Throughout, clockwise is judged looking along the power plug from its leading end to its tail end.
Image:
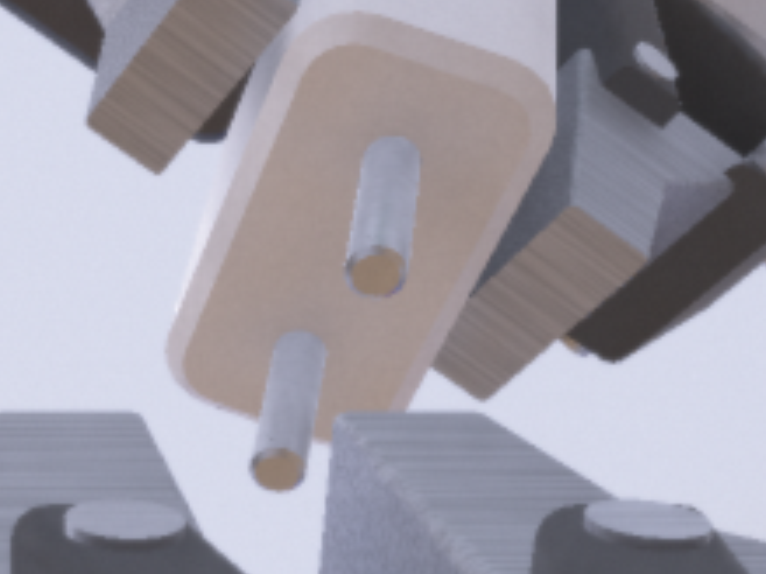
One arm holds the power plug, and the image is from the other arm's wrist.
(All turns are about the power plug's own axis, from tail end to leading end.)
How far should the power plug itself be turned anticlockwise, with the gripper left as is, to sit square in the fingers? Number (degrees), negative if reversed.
-17

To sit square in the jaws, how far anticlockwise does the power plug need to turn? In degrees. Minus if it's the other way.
-17
